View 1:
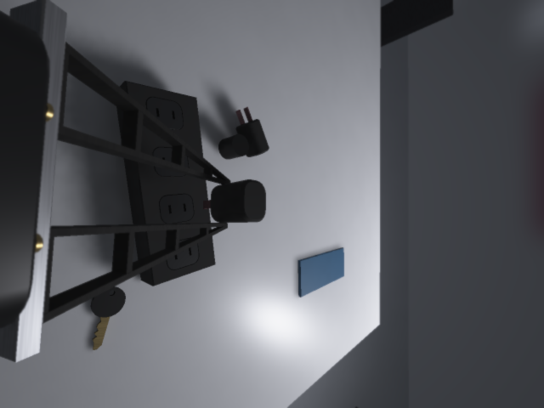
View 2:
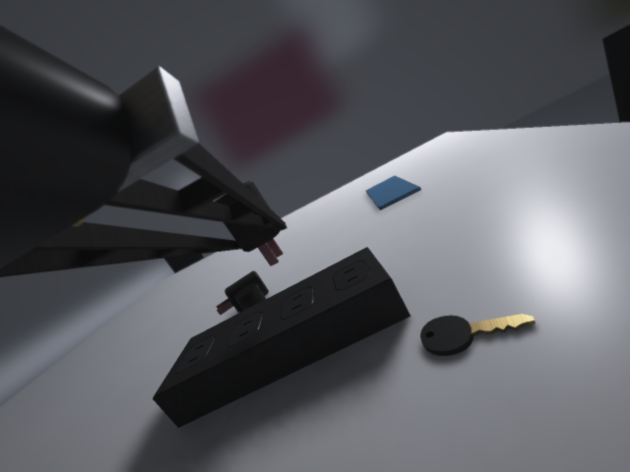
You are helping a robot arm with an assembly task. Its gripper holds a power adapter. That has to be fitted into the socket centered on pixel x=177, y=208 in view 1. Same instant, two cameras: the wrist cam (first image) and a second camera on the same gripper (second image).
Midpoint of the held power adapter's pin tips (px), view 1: (210, 205)
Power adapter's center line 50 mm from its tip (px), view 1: (254, 200)
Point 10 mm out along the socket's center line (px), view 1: (183, 208)
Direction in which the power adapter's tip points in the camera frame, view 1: [-0.73, 0.05, 0.68]
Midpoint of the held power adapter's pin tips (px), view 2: (277, 259)
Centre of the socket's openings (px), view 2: (296, 302)
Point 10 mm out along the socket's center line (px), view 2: (288, 289)
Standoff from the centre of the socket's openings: 26 mm
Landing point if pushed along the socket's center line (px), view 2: (297, 291)
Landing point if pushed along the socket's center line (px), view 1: (193, 206)
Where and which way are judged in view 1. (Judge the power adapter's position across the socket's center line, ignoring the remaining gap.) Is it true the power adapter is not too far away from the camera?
No
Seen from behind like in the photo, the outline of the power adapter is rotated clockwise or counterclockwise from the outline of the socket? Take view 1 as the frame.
clockwise
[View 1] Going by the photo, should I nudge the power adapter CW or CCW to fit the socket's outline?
Nudge it 10° CCW.
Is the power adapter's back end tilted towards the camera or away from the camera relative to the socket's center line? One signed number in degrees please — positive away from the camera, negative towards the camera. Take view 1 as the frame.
0
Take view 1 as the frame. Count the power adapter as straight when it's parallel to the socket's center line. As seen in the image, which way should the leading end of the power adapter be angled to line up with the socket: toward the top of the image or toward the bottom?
top
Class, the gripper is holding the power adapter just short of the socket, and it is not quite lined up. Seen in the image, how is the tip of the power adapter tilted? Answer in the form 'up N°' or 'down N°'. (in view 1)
down 2°
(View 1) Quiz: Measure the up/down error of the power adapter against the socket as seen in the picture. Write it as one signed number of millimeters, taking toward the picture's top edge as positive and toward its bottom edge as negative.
+2 mm
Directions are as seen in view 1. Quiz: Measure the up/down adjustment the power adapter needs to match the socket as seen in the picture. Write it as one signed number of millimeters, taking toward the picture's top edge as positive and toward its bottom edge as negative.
-2 mm
